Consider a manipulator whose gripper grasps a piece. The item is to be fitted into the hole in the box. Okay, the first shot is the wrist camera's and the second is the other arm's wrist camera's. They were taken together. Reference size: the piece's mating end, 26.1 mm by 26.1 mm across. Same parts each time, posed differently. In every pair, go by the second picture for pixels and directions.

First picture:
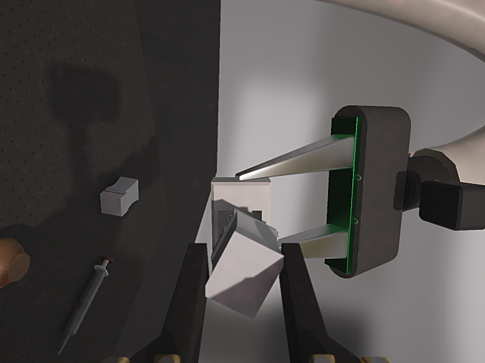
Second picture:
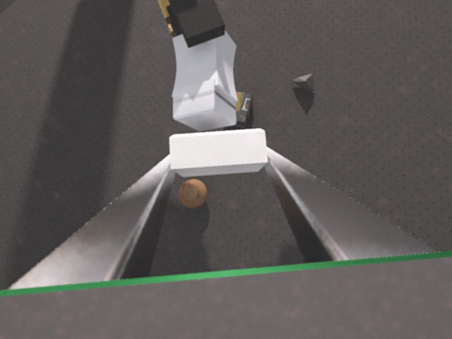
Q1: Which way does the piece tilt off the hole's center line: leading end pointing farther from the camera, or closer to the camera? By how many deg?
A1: 0°

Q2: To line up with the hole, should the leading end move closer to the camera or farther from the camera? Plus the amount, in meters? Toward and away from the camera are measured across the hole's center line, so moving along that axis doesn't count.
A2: 0.0030 m farther

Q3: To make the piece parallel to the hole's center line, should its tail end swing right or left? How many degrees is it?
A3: 3° left

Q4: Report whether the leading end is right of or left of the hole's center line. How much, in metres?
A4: 0.0002 m left

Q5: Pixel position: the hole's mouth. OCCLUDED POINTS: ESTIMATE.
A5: (207, 140)

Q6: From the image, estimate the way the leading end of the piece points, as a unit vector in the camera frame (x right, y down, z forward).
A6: [0.02, 0.99, -0.14]

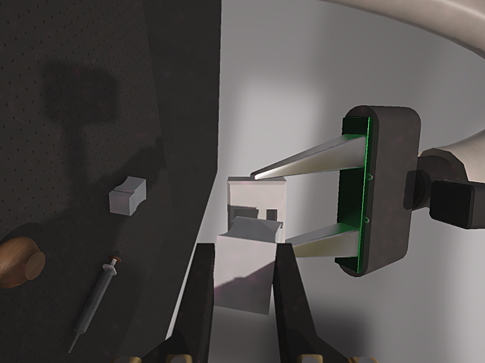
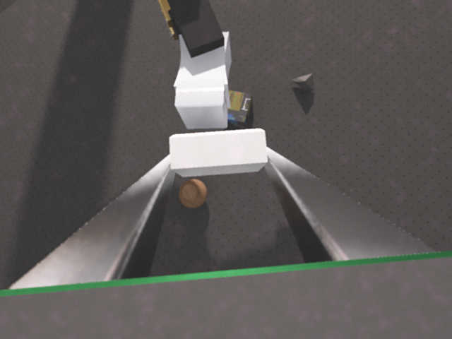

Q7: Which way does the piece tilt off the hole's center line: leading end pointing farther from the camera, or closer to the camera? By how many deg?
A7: 9° closer

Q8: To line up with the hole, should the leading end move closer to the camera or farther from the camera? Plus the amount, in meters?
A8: 0.0009 m farther

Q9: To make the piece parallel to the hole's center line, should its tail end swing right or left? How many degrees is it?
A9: 6° left

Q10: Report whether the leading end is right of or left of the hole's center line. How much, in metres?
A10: 0.0017 m left

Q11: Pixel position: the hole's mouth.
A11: (207, 140)

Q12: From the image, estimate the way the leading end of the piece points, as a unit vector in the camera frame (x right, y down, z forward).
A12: [-0.02, 0.95, -0.30]

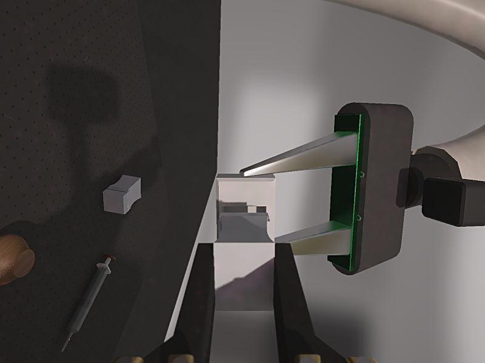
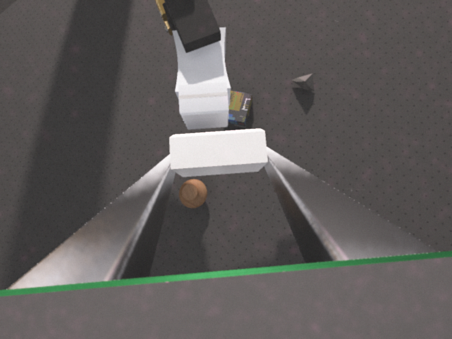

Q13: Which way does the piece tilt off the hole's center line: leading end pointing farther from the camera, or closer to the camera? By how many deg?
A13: 0°

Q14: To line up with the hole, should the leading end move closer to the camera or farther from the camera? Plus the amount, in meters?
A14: 0.0000 m

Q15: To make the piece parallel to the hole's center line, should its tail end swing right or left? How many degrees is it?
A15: 0°

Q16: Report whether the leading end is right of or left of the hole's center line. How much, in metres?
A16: 0.0000 m

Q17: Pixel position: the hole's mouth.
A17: (207, 140)

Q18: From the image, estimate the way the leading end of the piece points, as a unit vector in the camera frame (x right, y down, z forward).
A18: [0.07, 0.99, -0.14]

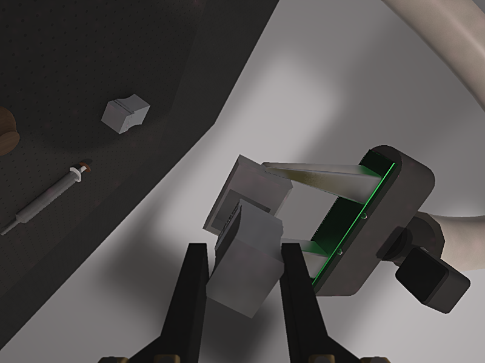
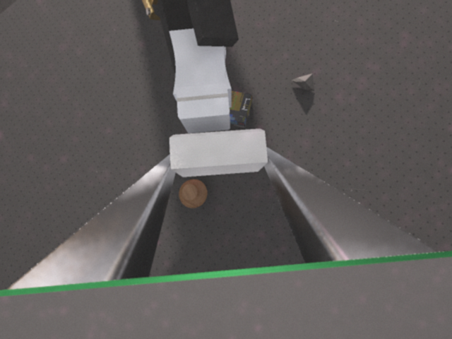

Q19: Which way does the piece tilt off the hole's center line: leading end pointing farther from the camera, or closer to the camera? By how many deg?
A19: 1° closer

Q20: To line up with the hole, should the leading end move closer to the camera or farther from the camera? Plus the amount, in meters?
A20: 0.0063 m farther

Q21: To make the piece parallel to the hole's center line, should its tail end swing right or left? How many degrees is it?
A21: 1° right

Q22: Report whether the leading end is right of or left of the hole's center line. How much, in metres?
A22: 0.0001 m right

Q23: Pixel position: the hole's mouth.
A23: (207, 140)

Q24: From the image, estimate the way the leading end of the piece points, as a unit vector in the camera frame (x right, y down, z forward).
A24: [0.09, 0.98, -0.15]

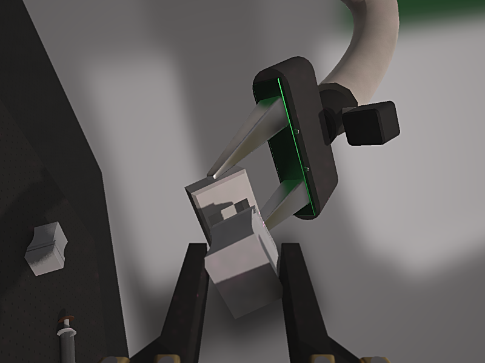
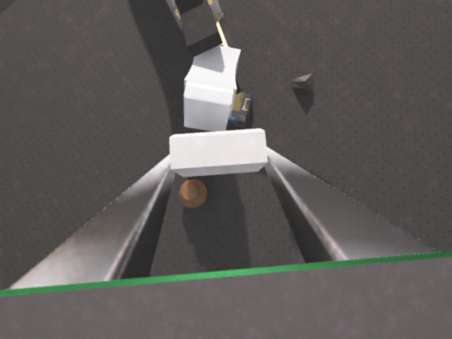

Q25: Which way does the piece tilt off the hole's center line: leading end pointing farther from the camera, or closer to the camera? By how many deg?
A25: 21° closer

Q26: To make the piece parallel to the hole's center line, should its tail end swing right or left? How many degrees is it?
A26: 11° left

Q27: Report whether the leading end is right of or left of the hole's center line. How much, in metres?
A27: 0.0000 m

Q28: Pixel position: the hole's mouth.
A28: (207, 140)

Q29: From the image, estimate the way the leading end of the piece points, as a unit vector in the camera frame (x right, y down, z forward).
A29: [-0.10, 0.86, -0.49]

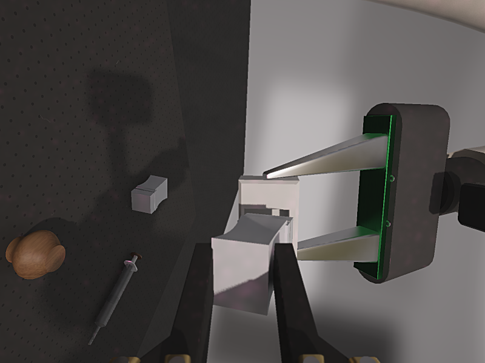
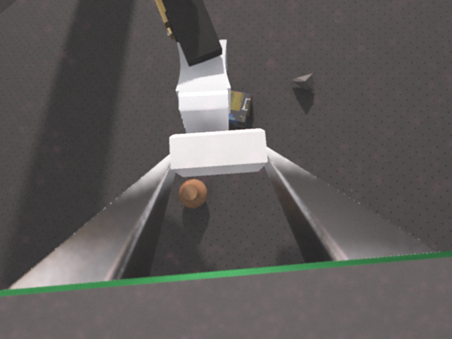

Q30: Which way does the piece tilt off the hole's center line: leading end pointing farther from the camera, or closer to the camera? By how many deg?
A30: 14° closer

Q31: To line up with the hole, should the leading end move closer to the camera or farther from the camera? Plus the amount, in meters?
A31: 0.0020 m farther

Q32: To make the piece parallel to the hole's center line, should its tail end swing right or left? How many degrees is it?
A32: 2° left

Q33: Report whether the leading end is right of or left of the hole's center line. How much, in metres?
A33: 0.0002 m left

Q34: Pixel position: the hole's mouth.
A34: (207, 140)

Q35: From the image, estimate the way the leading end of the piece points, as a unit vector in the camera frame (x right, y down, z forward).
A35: [0.06, 0.93, -0.37]
